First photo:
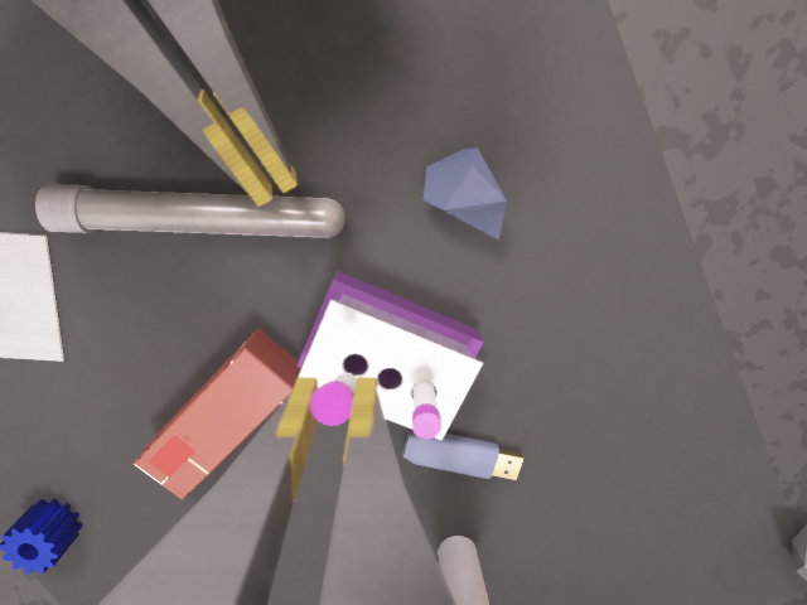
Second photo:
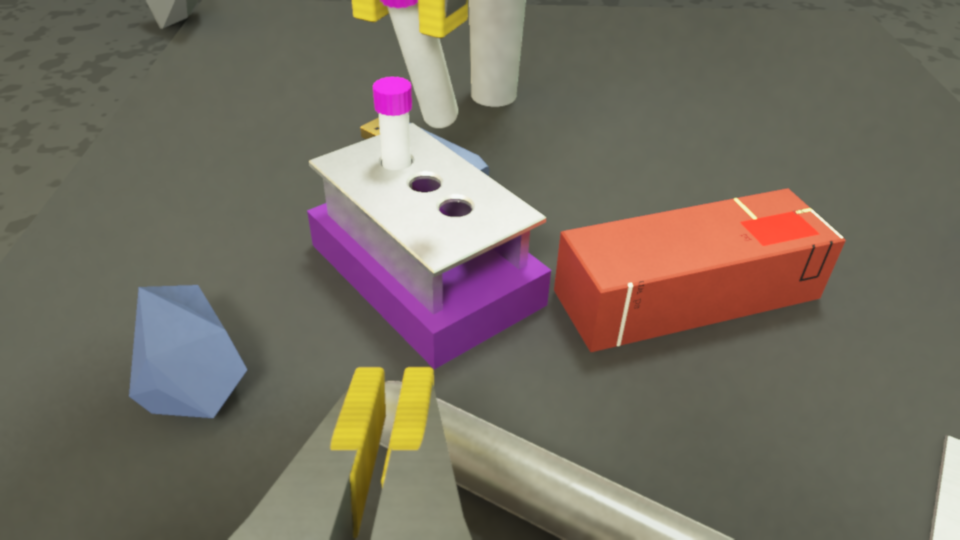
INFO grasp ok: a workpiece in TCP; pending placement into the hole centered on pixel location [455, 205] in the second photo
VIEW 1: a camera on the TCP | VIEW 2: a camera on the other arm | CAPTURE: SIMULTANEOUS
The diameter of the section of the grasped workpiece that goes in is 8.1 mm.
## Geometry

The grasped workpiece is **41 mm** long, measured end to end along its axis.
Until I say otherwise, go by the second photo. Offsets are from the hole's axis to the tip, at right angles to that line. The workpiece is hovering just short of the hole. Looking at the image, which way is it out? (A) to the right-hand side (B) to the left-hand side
B
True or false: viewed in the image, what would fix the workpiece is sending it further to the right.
True
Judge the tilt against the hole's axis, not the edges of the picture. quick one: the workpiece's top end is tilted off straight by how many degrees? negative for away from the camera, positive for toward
+18°
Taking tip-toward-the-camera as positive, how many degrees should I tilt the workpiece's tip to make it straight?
18 degrees
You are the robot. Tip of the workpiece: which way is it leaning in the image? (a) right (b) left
a
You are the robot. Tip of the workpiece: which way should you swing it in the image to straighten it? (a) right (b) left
b
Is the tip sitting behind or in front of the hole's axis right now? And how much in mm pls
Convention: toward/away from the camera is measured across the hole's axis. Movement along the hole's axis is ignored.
6.6 mm in front
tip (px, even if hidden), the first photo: (346, 385)
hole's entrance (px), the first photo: (355, 366)
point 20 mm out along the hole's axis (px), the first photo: (351, 391)
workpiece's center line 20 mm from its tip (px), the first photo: (340, 393)
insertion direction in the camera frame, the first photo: [0.01, -0.31, 0.95]
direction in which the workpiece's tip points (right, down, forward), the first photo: [-0.01, 0.05, 1.00]
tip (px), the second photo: (441, 115)
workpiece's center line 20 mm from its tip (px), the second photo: (422, 50)
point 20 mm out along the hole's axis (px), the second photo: (455, 139)
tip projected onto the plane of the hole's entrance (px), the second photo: (443, 221)
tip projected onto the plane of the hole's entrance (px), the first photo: (353, 347)
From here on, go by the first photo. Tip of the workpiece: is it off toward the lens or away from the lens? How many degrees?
Away from the lens, 21°
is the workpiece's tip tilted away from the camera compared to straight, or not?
yes
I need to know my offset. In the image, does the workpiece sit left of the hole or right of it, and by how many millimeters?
Left of it, 1.9 mm
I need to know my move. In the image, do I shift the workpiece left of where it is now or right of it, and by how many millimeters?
Right of it, 1.9 mm
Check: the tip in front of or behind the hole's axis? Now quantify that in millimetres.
7.2 mm in front
